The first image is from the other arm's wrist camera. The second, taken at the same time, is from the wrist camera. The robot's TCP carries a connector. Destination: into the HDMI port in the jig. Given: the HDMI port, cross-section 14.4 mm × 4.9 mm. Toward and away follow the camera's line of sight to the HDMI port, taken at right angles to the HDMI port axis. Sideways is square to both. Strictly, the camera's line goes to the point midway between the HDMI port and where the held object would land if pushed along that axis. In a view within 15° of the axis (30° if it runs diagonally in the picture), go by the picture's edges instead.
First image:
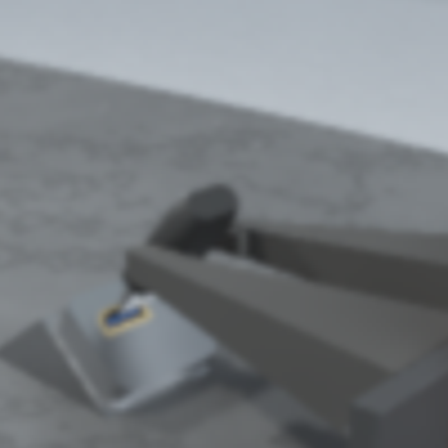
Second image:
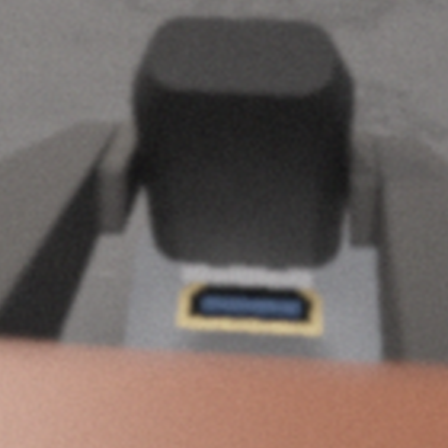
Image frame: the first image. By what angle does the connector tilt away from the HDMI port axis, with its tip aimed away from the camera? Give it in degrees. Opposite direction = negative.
0.0
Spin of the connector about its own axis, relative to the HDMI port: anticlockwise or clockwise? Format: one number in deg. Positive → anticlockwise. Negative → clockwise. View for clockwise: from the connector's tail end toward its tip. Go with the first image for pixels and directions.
0.0
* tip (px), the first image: x=138, y=296
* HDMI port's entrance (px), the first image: x=123, y=315
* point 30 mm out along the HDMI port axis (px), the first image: x=175, y=249
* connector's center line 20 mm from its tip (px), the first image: x=173, y=251
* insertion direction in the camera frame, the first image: [-0.31, 0.59, 0.74]
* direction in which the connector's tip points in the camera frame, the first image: [-0.32, 0.59, 0.74]
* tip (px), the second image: x=248, y=266
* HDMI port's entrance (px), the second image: x=250, y=302
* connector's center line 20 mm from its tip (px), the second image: x=245, y=175
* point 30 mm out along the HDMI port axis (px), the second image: x=245, y=170
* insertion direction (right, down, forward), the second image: [0.03, 0.55, 0.83]
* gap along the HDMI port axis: 9.1 mm
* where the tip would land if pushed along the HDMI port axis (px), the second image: x=250, y=302
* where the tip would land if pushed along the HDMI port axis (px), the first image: x=122, y=315
